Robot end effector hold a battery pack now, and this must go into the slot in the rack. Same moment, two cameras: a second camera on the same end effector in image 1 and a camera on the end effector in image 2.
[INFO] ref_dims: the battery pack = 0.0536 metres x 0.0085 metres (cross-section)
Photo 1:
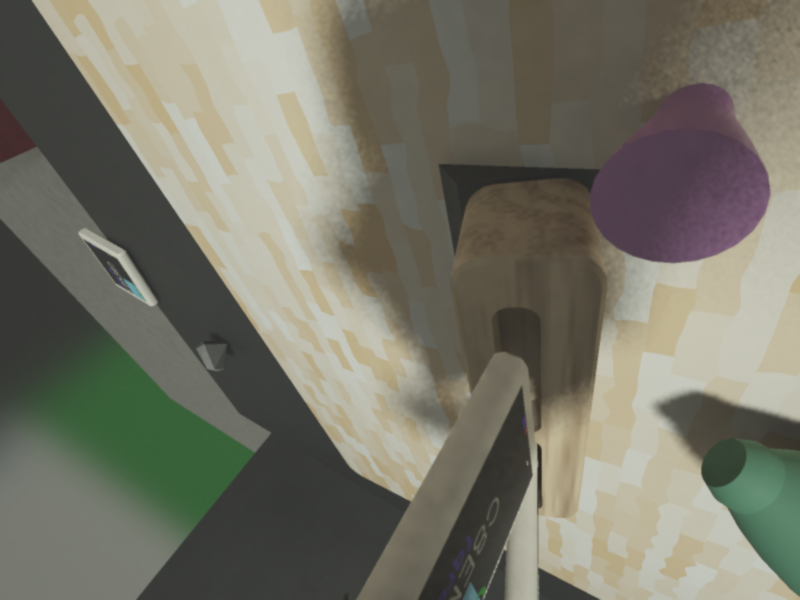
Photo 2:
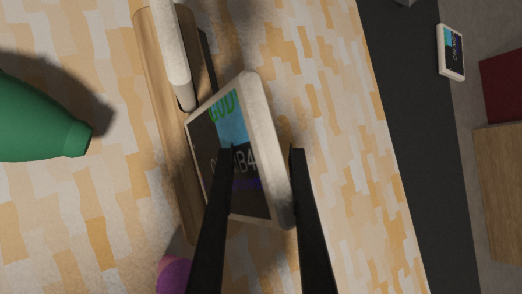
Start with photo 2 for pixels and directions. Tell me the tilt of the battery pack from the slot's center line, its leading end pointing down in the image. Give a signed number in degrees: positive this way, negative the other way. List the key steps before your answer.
Leading end at [203, 165]
50 mm back along its center line: [245, 155]
If it were straight, that would be at [201, 170]
The difference has a component of 14.7 px up in the image
At about 2.74 px/mm, that's 14.7 / 2.74 = 5.4 mm
Its tail end leans asin(5.4 / 50) = 6° that way, so its leading end points down in the image
Answer: 6

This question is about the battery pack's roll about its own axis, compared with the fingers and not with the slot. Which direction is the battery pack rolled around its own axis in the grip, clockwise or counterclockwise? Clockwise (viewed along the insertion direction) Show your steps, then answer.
Across its leading end, its midline runs from [190, 120] to [215, 211]
Square in the fingers, that would run from [204, 119] to [201, 214]
So it's rolled about 18° counterclockwise
Answer: counterclockwise

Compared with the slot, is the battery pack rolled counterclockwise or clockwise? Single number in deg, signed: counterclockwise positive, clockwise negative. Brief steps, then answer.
Across its leading end, its midline runs from [190, 120] to [215, 211]
Matched to the slot, that would run from [191, 119] to [214, 212]
So it's rolled about 2° counterclockwise
Answer: 2

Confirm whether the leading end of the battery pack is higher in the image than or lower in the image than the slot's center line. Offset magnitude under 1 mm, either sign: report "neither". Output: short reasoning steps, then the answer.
Leading end at [203, 165], slot at [204, 168]
Gap along the axis ≈ 9.8 mm
Pushed straight in, it lands at [203, 165]
Its miss has a component of 3.3 px up in the image
Scale that way ≈ 1.76 px/mm
Offset = 3.3 / 1.76 = 1.9 mm
Answer: higher

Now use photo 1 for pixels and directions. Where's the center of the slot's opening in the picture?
[519, 379]

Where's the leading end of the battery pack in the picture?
[519, 414]

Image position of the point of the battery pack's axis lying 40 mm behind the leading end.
[449, 564]

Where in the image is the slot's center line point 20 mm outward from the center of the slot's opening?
[517, 446]

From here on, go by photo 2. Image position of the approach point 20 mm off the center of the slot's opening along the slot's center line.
[204, 170]

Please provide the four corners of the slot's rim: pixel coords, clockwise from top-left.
[182, 122], [202, 118], [226, 214], [206, 219]

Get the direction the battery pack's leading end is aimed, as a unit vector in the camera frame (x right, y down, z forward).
[-0.51, 0.14, 0.85]

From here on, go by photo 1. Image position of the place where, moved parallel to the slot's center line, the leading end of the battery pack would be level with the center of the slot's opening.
[520, 384]
